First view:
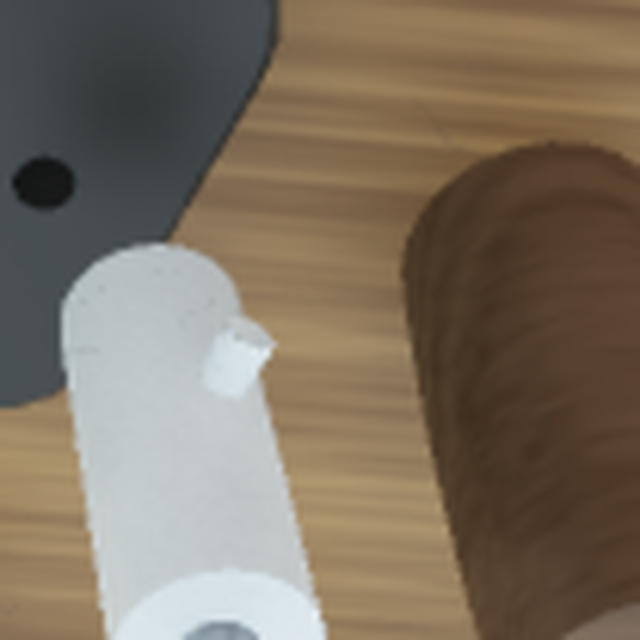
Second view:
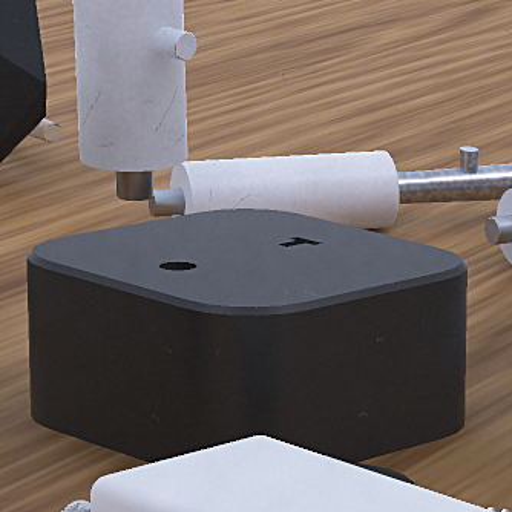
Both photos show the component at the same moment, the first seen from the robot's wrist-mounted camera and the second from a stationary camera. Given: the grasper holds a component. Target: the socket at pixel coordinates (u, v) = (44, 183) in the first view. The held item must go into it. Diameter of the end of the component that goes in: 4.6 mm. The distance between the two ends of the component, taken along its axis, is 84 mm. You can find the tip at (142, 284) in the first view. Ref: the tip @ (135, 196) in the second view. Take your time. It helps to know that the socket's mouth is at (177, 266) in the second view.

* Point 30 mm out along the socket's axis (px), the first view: (49, 417)
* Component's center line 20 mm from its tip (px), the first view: (175, 443)
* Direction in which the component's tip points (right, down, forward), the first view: [-0.10, -0.67, 0.74]
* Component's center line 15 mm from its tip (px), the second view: (131, 80)
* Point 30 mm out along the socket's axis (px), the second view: (175, 35)
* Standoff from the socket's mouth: 10.4 mm
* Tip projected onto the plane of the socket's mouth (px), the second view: (136, 276)
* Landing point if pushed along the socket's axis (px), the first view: (137, 209)

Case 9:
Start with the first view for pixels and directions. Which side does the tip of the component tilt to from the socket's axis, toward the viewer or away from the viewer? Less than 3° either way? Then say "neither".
neither

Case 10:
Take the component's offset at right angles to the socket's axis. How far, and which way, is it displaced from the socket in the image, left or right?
7.1 mm right

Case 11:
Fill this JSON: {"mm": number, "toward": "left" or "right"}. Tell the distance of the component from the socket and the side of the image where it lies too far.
{"mm": 7.1, "toward": "right"}

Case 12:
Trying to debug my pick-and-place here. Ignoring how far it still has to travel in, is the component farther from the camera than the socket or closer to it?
Farther

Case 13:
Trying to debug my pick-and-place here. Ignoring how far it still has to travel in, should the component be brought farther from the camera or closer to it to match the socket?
Closer

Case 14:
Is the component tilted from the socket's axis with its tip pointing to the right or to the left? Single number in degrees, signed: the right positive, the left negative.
-4

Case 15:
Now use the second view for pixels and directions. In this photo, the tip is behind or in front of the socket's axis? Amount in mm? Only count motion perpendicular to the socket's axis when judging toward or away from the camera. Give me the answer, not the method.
5.5 mm in front
